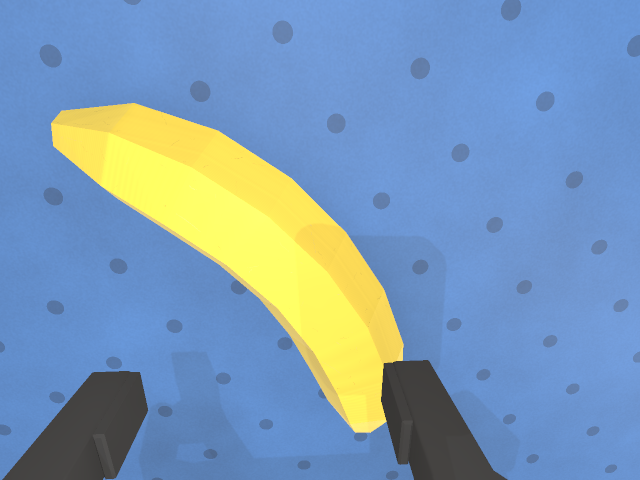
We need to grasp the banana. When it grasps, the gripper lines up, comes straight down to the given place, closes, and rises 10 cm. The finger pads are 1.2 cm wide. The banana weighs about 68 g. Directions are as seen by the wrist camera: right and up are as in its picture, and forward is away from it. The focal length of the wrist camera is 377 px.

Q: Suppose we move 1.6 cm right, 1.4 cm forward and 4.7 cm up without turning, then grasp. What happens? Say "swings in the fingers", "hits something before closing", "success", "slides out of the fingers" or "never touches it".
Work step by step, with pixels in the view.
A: Open fingertips: (223, 204) and (428, 201)
Their height above the table: 0.7 cm
Way in: a finger hits the banana at (208, 249).
Answer: hits something before closing

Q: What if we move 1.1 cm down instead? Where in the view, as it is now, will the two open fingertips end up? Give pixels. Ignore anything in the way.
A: (144, 435) and (380, 424)
